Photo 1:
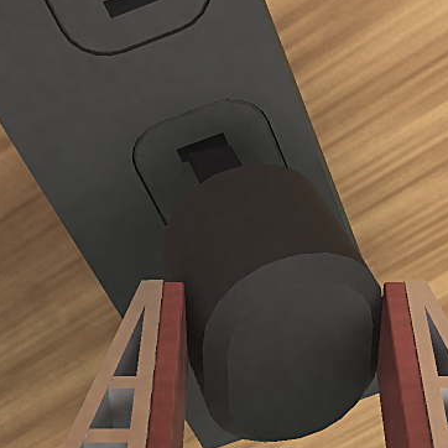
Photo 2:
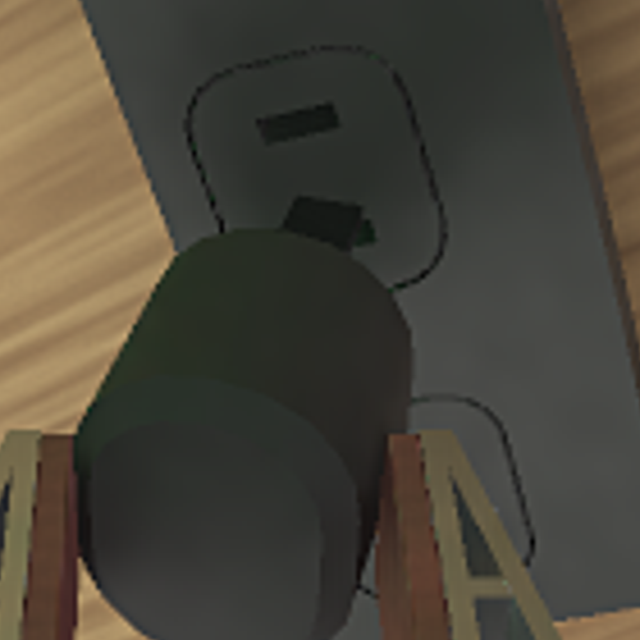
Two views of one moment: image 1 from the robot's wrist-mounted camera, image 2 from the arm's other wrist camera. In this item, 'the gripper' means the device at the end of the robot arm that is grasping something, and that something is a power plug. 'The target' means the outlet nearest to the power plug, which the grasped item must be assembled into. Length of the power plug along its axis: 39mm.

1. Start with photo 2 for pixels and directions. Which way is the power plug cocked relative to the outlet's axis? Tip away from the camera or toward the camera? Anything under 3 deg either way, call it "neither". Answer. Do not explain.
toward
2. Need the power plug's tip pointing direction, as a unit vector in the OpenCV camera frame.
[0.30, -0.59, 0.75]
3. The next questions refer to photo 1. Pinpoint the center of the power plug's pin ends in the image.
[210, 189]
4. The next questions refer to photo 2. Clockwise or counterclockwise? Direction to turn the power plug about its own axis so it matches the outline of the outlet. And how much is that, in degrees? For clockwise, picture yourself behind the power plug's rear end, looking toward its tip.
counterclockwise, 19 deg
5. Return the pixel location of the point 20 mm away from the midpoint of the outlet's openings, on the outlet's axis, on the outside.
[299, 290]
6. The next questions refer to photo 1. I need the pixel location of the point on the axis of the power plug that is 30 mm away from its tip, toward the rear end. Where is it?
[275, 316]
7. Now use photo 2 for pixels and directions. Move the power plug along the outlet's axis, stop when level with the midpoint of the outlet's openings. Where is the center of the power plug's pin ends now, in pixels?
[334, 221]
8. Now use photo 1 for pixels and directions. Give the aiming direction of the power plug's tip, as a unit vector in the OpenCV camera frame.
[-0.30, -0.56, 0.77]
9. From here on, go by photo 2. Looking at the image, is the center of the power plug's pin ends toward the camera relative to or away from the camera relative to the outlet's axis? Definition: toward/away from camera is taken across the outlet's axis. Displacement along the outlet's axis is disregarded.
away
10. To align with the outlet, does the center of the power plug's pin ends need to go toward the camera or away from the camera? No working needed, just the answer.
toward
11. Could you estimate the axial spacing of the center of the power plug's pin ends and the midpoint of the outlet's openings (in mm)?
7.9 mm
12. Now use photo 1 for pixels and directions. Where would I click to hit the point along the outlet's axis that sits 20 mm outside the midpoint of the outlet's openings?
[234, 264]
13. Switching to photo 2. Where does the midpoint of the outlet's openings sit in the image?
[317, 182]
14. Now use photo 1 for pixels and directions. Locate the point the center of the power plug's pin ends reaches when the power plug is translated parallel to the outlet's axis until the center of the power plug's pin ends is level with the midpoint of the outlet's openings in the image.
[204, 157]
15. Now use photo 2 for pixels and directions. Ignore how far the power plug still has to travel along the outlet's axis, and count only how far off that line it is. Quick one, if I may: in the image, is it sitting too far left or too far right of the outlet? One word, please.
right
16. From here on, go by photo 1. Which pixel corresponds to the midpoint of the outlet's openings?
[217, 178]
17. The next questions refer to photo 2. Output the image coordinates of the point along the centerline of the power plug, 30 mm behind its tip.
[238, 470]
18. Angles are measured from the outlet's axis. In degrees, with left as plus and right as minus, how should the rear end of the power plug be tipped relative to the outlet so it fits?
-9°
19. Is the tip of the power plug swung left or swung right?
It's swung right.
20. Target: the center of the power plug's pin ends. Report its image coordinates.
[328, 262]
